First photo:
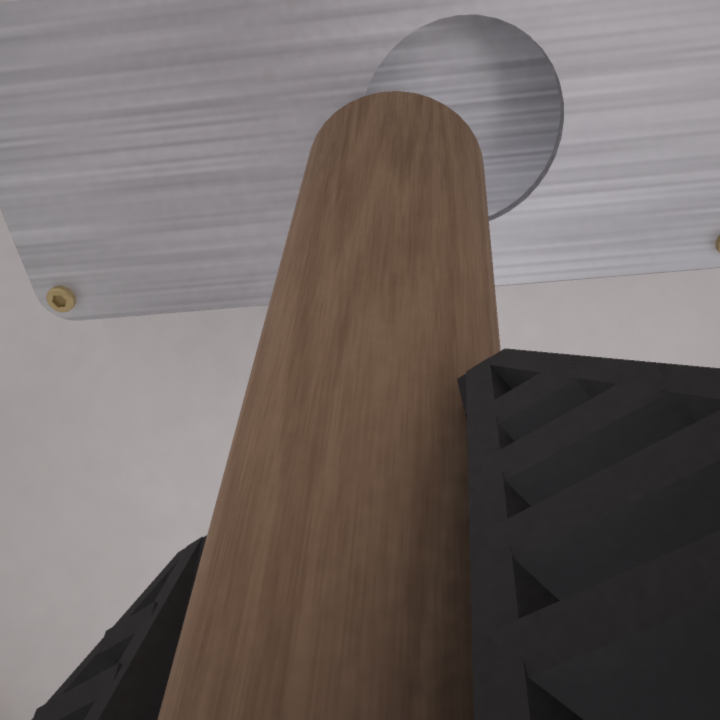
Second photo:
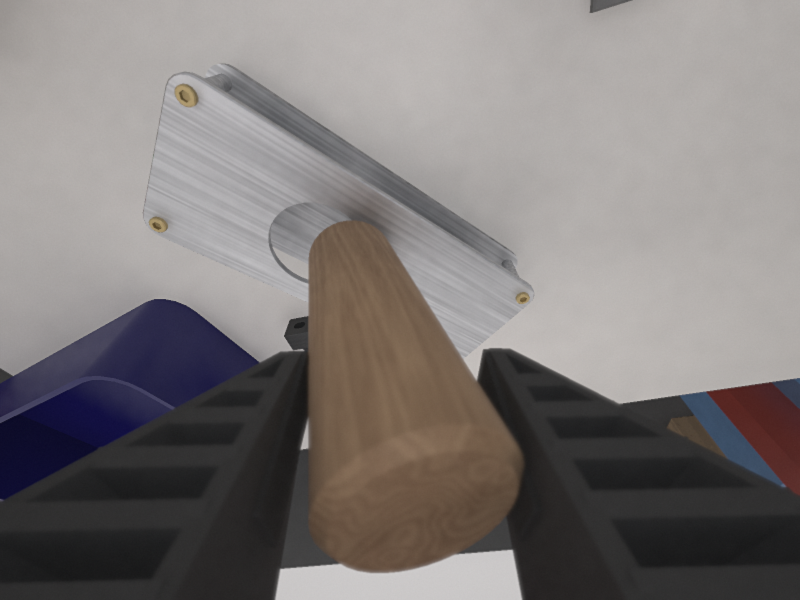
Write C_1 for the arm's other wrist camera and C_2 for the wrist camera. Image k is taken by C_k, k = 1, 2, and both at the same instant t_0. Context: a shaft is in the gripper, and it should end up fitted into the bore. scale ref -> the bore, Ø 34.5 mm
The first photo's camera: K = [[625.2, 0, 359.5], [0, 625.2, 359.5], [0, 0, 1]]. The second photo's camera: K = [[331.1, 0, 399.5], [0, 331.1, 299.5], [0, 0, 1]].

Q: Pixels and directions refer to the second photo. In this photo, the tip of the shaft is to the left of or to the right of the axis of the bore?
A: Right
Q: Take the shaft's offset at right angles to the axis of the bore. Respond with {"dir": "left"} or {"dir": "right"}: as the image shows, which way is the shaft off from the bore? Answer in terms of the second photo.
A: {"dir": "right"}
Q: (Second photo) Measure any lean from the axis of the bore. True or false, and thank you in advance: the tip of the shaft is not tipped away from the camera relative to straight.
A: False
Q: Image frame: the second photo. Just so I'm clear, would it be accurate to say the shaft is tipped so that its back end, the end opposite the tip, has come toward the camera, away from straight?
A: Yes
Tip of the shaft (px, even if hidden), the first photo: (395, 171)
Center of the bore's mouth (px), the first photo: (460, 130)
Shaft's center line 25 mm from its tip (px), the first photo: (387, 265)
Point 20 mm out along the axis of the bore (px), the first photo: (476, 159)
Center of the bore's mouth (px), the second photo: (317, 248)
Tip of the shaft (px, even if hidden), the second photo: (351, 259)
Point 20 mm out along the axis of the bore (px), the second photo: (306, 281)
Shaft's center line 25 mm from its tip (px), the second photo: (360, 291)
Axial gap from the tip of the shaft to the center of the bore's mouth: 4.0 mm
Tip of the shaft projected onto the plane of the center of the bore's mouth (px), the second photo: (352, 253)
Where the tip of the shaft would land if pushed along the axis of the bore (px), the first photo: (394, 165)
